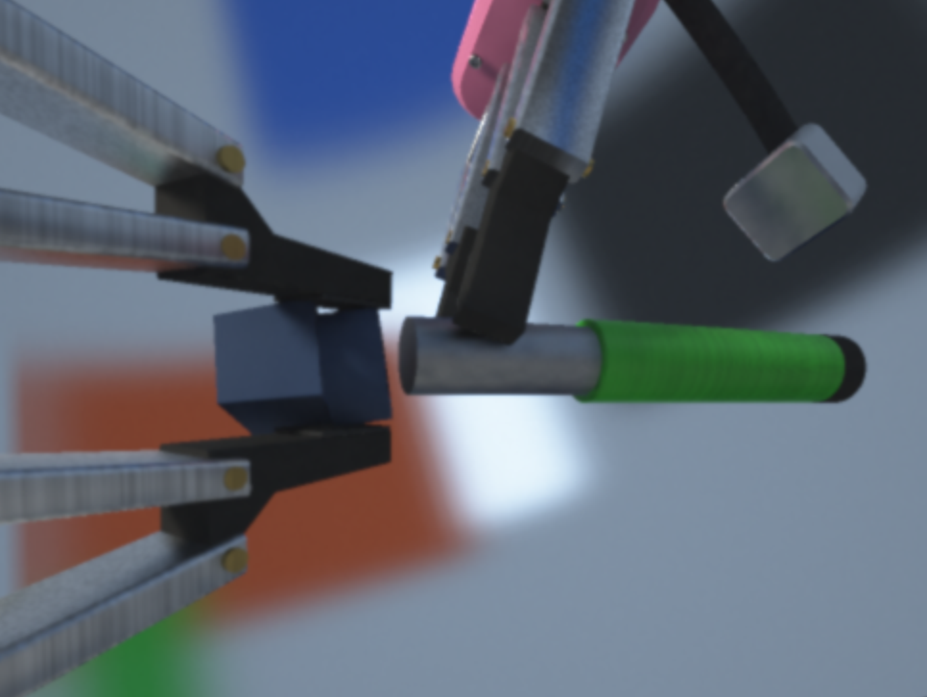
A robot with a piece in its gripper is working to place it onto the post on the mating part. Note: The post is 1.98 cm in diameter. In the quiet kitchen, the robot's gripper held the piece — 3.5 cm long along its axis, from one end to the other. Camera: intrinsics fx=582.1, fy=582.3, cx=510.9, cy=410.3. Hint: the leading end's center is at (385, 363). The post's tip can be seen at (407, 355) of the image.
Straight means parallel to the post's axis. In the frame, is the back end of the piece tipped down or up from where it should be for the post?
down
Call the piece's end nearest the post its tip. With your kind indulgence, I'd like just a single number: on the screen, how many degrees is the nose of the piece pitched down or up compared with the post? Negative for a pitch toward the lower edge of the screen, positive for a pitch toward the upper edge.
+8°
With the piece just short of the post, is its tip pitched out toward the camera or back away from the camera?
Out toward the camera
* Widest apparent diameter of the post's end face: 80 px
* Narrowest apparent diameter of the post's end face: 20 px
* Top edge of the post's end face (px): (407, 315)
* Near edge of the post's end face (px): (417, 355)
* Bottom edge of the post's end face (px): (406, 395)
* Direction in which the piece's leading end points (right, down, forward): [0.97, -0.13, 0.18]
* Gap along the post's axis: 0.005 m
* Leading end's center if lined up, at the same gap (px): (386, 354)
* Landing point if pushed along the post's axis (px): (406, 364)
